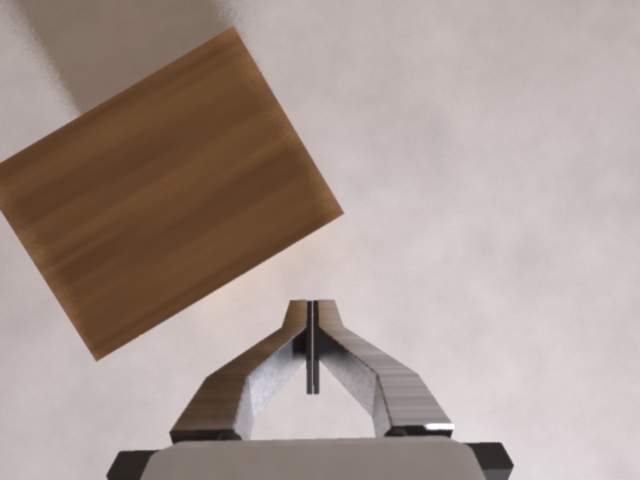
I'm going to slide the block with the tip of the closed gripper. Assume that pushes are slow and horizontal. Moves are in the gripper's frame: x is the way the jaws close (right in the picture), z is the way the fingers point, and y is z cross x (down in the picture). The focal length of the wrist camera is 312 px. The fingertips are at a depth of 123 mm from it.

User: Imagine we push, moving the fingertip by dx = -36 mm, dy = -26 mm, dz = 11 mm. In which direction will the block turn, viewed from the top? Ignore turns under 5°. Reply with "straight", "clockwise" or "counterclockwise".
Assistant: clockwise

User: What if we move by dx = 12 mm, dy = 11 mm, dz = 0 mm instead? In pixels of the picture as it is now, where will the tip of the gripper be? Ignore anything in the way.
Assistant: (342, 337)

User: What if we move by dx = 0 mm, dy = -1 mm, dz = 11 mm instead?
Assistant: (312, 296)
